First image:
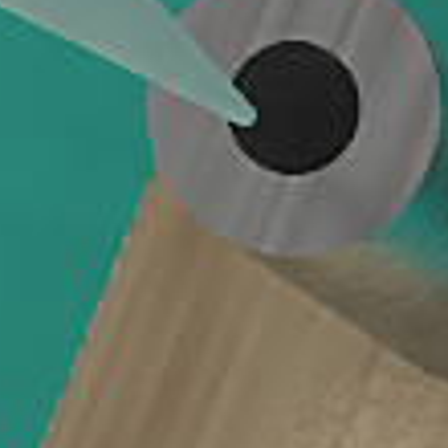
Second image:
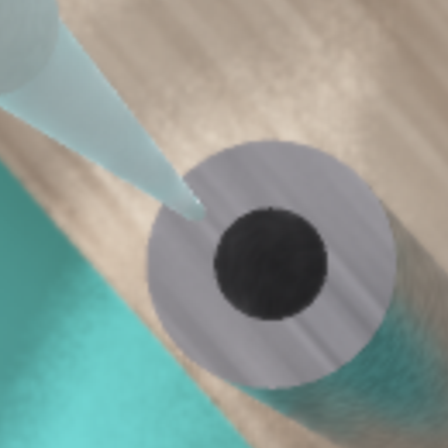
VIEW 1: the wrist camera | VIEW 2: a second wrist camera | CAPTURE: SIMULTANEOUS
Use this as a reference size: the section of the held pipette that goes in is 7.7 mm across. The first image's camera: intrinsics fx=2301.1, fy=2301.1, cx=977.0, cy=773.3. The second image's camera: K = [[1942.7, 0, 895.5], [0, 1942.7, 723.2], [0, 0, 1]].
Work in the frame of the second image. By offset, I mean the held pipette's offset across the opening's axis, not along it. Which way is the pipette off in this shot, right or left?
It's off to the left.
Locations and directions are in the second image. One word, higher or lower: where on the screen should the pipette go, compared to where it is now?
lower
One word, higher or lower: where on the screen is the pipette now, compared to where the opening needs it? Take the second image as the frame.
higher
